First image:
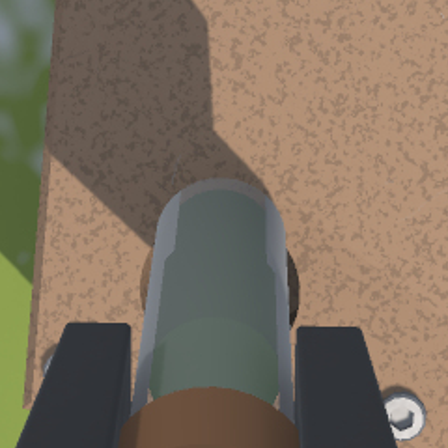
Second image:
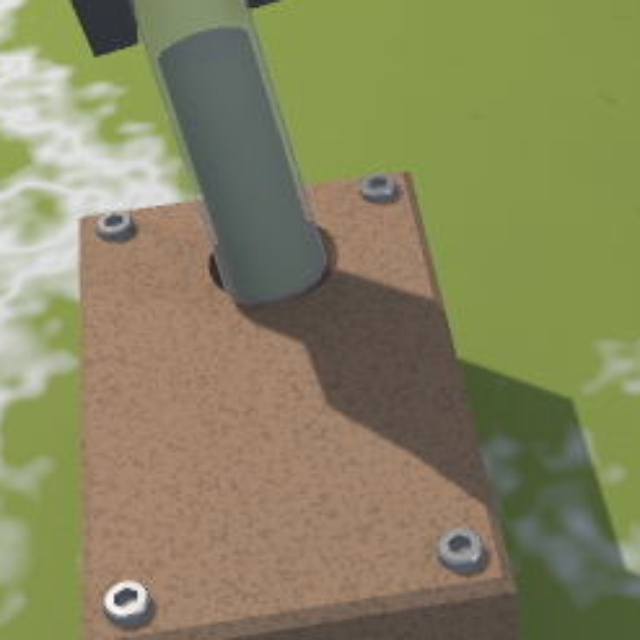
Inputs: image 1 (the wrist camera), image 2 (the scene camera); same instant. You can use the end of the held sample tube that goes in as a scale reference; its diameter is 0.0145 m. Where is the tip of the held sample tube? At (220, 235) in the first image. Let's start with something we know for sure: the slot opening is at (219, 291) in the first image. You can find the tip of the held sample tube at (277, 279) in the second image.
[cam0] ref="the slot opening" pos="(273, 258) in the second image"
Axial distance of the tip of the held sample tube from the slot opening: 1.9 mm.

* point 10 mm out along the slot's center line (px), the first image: (204, 307)
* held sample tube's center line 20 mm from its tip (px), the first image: (217, 308)
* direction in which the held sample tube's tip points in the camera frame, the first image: [0.00, -0.34, 0.94]
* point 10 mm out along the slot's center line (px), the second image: (266, 203)
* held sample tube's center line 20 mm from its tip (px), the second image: (237, 152)
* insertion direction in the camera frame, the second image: [0.07, 0.83, 0.55]
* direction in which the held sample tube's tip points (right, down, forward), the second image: [0.25, 0.89, 0.37]
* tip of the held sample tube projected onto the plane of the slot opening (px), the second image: (279, 289)
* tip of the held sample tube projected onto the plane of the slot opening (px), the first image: (223, 233)
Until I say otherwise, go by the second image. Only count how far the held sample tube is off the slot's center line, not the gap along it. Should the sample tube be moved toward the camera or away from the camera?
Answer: away from the camera
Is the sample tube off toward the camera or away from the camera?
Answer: toward the camera
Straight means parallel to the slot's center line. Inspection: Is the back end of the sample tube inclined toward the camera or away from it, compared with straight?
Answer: The back end is inclined 12° away from the camera.
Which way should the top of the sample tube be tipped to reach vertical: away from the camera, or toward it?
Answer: toward
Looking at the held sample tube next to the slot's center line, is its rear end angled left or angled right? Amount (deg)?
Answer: 9° left
